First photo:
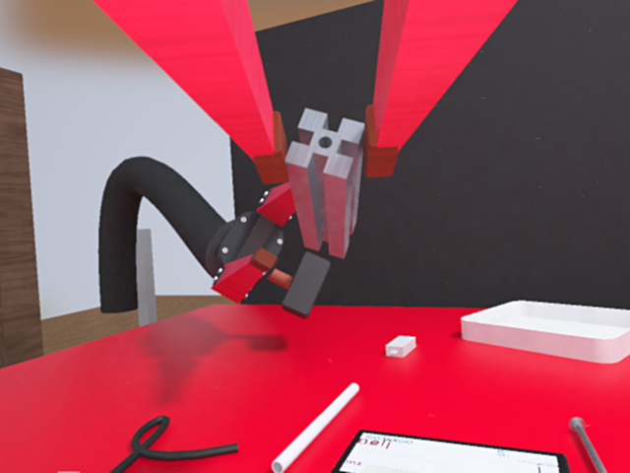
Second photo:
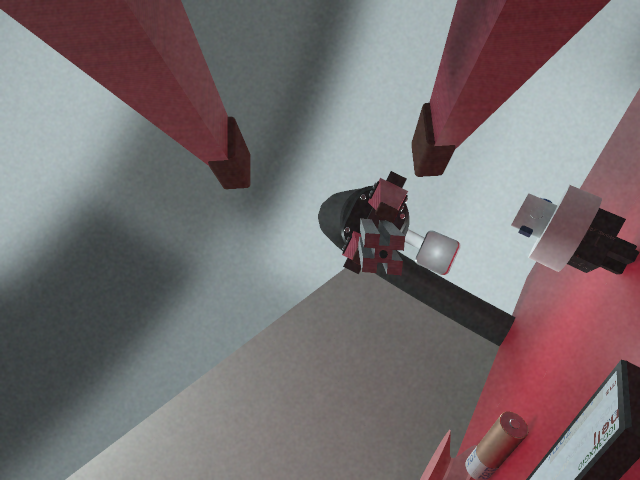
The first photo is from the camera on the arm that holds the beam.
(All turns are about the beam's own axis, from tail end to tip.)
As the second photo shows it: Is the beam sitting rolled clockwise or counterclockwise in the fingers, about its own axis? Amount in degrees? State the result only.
21 deg counterclockwise
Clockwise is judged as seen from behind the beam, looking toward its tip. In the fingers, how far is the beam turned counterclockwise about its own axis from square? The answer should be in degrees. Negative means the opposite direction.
-21
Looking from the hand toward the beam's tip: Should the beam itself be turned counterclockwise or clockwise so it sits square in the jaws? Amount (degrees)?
21 deg counterclockwise
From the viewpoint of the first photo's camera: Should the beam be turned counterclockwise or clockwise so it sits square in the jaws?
Counterclockwise
